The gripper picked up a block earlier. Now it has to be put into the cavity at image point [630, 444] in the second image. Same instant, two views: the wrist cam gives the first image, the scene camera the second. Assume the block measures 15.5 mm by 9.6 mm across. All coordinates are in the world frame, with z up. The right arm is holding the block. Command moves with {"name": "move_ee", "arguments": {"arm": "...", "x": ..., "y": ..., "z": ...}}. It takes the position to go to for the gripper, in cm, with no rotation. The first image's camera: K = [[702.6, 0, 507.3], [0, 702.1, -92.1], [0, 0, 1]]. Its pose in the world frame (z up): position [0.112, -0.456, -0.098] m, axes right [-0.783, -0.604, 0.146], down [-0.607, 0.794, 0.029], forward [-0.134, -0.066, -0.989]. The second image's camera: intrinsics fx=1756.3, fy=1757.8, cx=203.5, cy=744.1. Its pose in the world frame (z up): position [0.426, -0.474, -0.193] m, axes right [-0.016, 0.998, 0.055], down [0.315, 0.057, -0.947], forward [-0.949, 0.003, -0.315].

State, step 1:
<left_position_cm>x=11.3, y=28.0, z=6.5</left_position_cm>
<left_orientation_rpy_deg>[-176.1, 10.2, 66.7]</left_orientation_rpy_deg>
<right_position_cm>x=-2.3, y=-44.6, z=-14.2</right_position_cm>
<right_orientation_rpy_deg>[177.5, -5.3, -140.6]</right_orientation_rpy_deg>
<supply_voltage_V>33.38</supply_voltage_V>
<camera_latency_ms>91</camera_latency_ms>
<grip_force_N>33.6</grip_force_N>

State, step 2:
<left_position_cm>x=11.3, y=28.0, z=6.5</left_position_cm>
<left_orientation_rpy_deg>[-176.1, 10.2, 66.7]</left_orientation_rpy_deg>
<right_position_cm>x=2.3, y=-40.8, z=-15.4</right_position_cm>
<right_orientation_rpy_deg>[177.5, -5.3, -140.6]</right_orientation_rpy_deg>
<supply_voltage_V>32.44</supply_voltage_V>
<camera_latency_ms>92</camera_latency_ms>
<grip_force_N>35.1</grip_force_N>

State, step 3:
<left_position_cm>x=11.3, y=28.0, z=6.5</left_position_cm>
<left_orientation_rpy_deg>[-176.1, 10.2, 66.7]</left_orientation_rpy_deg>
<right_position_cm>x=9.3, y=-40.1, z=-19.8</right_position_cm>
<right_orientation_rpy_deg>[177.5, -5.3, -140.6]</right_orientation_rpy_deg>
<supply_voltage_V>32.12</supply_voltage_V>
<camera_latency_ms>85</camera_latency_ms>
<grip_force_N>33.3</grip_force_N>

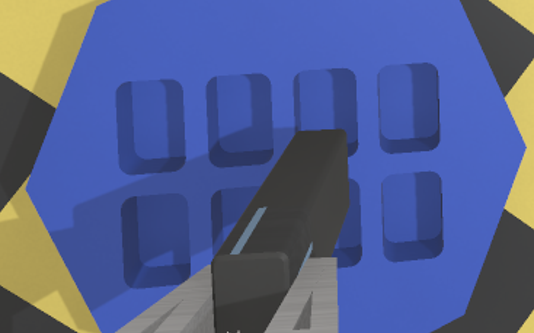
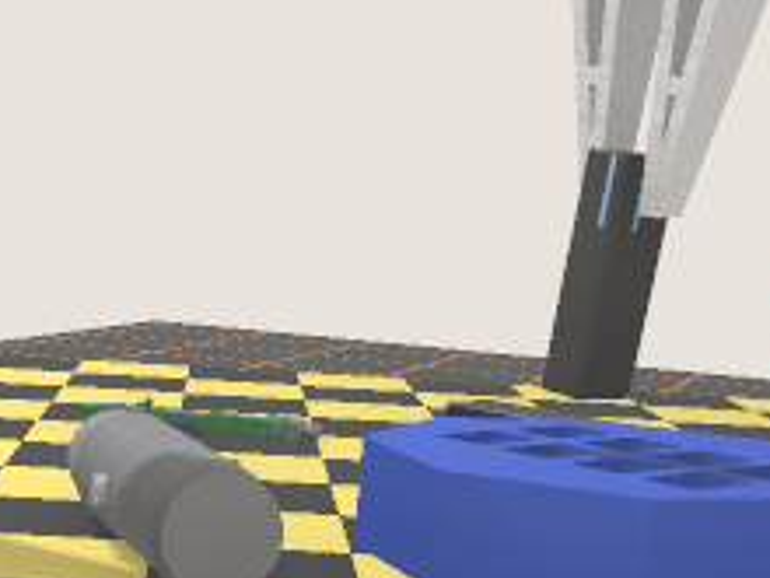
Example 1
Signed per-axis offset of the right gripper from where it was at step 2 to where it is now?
x=7.0, y=0.7, z=-4.4
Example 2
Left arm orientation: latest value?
[-176.1, 10.2, 66.7]
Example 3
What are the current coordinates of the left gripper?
x=11.3, y=28.0, z=6.5
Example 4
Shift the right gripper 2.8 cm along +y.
{"name": "move_ee", "arguments": {"arm": "right", "x": 9.3, "y": -37.3, "z": -19.8}}
